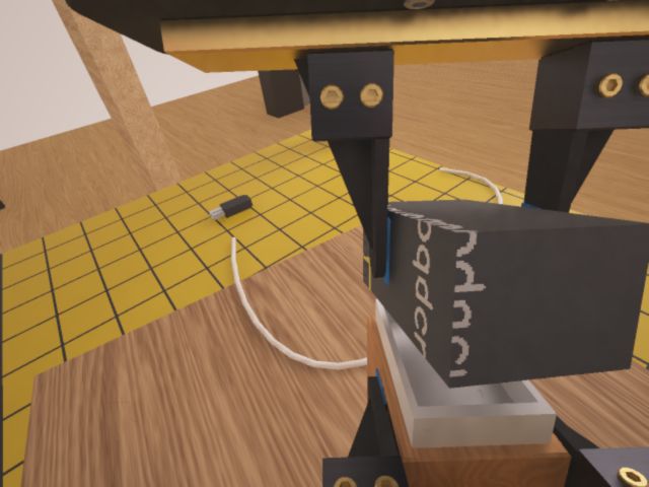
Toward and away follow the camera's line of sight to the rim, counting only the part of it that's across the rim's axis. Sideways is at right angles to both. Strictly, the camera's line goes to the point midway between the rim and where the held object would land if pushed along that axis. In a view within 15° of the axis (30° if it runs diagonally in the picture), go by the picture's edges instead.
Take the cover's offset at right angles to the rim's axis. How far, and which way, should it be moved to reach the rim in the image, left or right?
3.1 mm left

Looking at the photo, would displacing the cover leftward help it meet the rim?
Yes

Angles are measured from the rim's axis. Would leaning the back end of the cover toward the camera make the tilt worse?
No

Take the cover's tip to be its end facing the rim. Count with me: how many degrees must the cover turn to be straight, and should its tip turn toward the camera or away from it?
6.7 degrees, away from the camera.

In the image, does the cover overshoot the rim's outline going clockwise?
No.

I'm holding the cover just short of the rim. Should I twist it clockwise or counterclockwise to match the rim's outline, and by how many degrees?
Clockwise, 7.6 degrees.

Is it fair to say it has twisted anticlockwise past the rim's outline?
Yes

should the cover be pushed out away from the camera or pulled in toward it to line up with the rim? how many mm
pushed out away from the camera, 7.0 mm

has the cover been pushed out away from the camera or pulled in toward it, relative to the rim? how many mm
pulled in toward the camera, 7.0 mm

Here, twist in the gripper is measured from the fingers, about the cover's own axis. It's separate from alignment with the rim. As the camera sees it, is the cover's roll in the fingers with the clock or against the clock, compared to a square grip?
against the clock

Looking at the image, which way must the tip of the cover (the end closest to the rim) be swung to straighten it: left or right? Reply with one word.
left

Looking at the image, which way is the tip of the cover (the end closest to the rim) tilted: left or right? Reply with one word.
right

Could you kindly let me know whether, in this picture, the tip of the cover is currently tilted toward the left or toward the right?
The tip is tilted toward the right.
